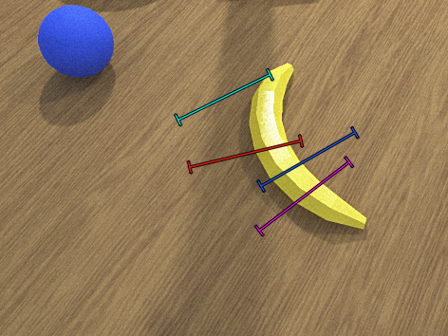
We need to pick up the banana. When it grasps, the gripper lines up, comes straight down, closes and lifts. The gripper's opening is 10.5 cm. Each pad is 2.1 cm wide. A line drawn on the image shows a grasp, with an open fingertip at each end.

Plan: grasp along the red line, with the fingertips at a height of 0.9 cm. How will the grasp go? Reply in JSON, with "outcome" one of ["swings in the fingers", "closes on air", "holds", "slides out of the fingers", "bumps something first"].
{"outcome": "holds"}
